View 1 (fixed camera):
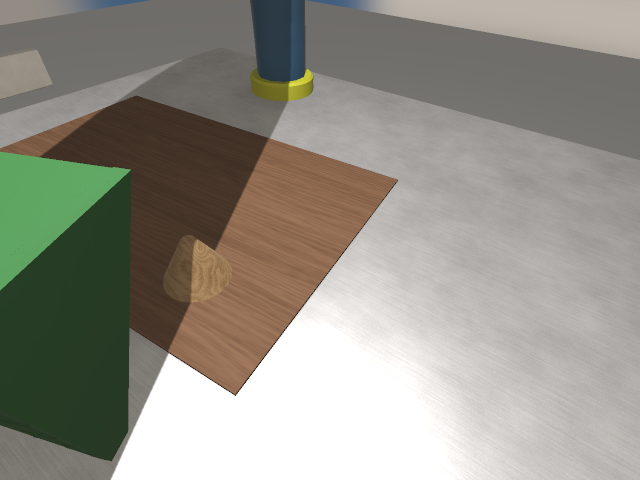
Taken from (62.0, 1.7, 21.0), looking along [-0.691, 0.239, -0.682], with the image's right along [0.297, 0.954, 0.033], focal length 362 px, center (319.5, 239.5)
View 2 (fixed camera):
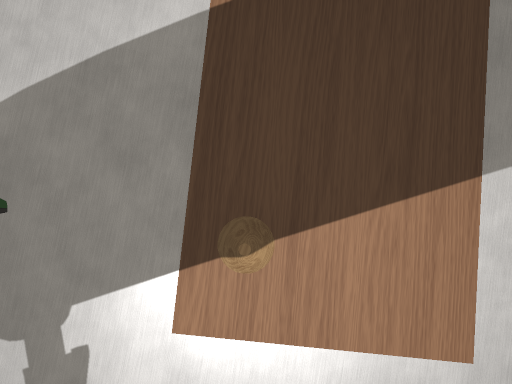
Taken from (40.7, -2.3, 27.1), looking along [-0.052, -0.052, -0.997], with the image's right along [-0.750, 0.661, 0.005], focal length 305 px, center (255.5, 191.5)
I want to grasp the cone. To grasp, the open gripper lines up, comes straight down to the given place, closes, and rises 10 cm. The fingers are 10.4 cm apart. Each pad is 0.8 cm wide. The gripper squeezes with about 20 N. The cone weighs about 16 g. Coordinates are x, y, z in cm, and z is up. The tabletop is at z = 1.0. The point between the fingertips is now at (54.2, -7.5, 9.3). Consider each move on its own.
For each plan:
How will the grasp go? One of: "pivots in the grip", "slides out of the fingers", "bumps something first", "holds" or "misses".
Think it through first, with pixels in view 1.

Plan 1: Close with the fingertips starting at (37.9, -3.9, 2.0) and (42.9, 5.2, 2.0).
Open fingertips: (151, 228) and (280, 249)
Their height above the table: 1.0 cm
Way in: clear.
Between the pads: nothing. They close 0.7 cm to the side of it.
Answer: misses

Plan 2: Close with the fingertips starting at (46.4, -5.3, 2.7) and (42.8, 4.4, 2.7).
Open fingertips: (119, 313) and (269, 243)
Their height above the table: 1.7 cm
Way in: clear.
The fingers overlap it by 0.4 cm from their tips.
They meet a corner or a slope.
That's too steep for friction to hold.
Answer: slides out of the fingers
